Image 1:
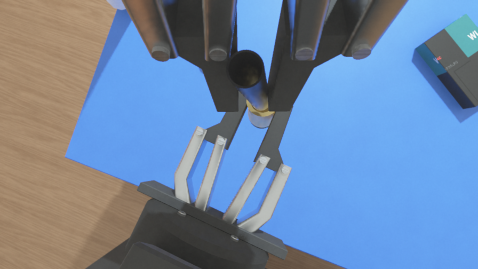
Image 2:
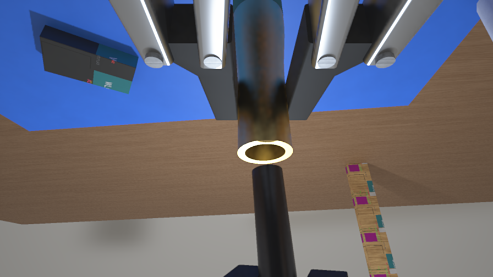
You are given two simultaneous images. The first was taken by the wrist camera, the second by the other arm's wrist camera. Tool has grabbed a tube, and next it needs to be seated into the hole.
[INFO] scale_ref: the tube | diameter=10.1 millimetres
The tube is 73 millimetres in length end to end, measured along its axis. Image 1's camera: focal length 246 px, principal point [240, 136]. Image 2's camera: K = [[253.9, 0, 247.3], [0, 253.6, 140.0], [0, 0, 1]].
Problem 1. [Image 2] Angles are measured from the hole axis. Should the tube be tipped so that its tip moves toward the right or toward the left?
Its tip should move toward the right.

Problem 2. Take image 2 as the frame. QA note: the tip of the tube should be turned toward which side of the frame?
Right

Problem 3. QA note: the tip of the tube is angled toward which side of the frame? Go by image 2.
Left

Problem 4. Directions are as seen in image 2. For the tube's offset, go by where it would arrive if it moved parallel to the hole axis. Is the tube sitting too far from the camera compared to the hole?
No

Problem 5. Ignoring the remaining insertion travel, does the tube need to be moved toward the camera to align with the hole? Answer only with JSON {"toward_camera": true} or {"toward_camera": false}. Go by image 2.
{"toward_camera": false}

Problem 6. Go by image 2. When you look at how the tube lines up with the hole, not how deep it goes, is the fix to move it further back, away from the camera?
Yes

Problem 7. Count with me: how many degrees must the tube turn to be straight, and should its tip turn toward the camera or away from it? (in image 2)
3 degrees, toward the camera.

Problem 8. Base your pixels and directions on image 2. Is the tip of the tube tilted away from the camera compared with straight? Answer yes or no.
yes

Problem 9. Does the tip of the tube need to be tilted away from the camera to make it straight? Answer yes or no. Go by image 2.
no
